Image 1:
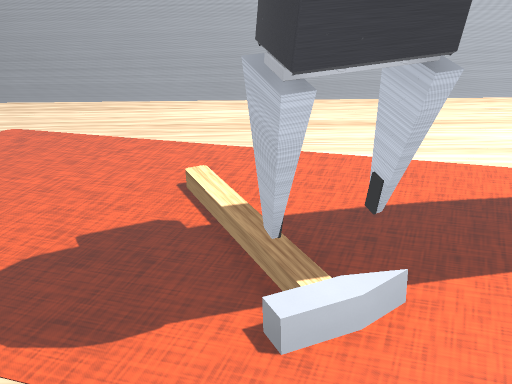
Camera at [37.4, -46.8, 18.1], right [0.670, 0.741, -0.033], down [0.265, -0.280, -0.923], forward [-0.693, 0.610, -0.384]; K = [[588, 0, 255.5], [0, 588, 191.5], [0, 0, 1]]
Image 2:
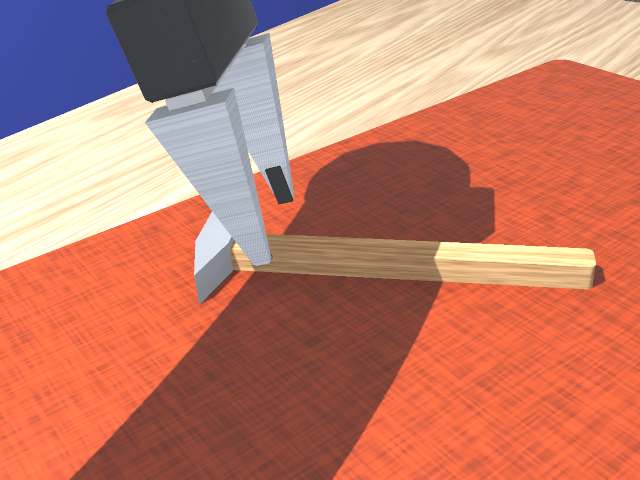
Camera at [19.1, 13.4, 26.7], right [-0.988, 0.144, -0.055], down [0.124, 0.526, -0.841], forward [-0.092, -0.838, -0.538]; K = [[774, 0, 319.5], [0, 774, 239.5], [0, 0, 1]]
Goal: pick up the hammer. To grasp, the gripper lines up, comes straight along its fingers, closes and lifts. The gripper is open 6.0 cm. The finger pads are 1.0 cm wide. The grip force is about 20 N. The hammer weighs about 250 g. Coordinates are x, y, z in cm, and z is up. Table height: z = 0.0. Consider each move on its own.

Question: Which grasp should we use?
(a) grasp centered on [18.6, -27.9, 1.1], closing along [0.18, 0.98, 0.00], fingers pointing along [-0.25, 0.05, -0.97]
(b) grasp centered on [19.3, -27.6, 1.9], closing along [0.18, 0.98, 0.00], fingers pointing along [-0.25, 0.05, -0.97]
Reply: (a)

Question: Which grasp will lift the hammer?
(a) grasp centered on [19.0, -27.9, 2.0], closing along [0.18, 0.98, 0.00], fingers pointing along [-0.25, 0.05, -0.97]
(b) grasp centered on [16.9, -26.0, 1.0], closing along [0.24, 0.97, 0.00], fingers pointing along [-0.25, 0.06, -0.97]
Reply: (b)

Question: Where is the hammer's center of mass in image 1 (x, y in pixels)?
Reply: [313, 292]

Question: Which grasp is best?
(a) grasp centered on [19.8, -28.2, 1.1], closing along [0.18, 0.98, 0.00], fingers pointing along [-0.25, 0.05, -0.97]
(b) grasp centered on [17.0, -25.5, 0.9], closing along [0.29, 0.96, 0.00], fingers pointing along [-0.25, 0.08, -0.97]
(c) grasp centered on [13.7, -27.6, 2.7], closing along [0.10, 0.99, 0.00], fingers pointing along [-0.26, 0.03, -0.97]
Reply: (b)

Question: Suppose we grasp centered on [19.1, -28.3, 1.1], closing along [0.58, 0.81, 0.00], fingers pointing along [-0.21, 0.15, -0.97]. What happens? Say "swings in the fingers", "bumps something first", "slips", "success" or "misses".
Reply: bumps something first
